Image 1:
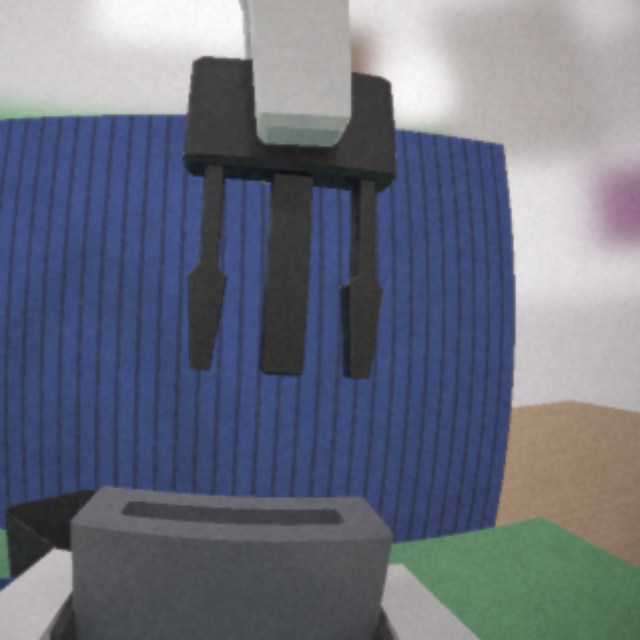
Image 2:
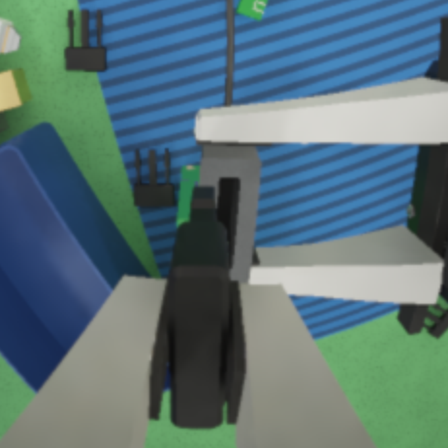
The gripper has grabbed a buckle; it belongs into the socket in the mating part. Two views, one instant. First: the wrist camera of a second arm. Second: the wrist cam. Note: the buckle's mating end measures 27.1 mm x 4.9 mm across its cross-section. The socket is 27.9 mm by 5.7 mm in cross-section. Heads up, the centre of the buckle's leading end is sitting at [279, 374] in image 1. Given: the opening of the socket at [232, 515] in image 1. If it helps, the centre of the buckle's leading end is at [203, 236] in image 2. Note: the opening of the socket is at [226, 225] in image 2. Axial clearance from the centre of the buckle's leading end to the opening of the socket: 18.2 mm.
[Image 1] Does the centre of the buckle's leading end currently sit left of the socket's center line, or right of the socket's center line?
right
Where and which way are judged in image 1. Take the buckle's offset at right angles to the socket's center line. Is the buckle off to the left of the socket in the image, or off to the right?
It's off to the right.
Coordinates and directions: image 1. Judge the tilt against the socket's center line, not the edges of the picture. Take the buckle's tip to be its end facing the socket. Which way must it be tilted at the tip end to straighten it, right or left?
right
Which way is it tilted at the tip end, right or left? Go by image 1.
left
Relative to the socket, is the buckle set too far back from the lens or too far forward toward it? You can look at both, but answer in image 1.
Too far back from the lens, 6.3 mm.
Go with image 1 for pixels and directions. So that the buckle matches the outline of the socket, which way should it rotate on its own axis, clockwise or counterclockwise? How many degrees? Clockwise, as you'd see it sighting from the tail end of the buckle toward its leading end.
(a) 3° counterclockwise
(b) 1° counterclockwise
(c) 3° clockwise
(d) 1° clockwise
c
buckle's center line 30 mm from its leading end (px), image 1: [291, 162]
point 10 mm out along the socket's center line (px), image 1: [237, 441]
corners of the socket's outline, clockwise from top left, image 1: [128, 500], [336, 508], [345, 523], [119, 514]
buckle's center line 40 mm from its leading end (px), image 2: [198, 342]
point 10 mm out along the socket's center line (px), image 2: [227, 242]
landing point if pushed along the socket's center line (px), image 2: [204, 206]
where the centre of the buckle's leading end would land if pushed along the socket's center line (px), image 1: [272, 501]
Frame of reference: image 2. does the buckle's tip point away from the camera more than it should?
yes
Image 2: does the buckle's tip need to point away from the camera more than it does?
no
